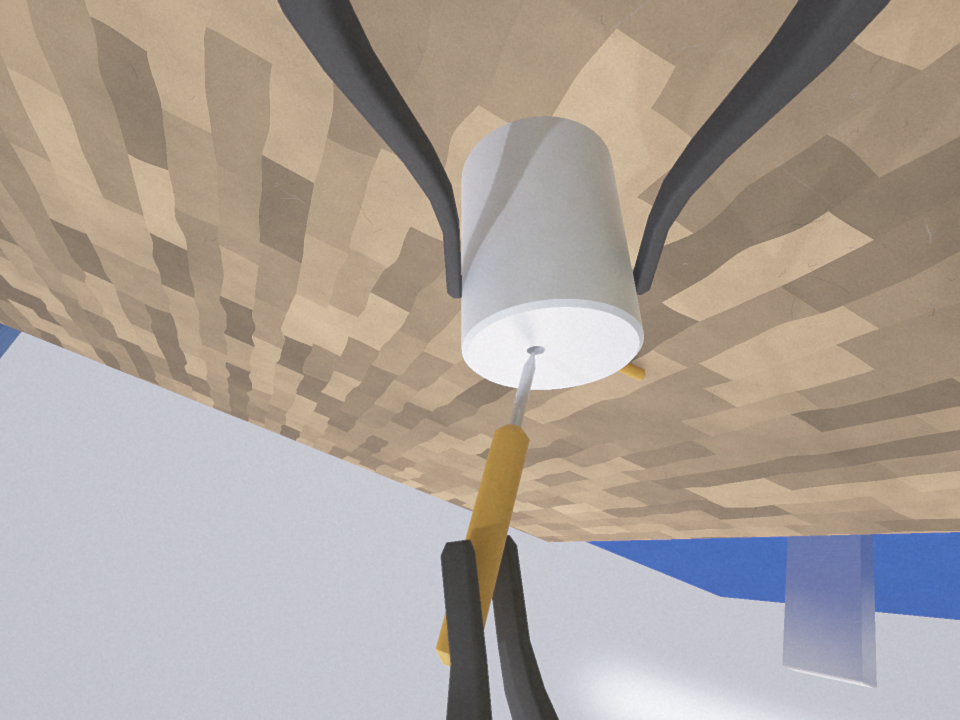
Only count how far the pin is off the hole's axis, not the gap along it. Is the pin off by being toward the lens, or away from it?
Toward the lens, 1.0 mm.

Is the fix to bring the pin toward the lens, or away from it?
Away from the lens, 1.0 mm.

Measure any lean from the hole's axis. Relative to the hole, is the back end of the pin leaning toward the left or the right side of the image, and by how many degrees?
Toward the left side, 16.3 degrees
